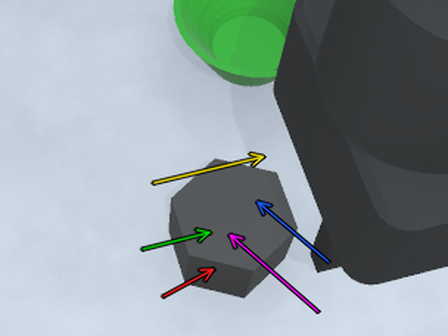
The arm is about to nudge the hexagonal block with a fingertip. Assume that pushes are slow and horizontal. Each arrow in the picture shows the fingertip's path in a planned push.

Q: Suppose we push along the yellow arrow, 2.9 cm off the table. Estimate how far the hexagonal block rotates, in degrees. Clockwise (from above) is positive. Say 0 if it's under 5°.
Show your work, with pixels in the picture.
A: The push goes from (153, 183) to (263, 156).
In the picture, it goes mostly right.
The center of mass is at (229, 229). Projected to the push's height, it's at (232, 219).
The push's line passes above the center of mass.
Pushing right, above the center of mass, turns it clockwise.
Answer: 22
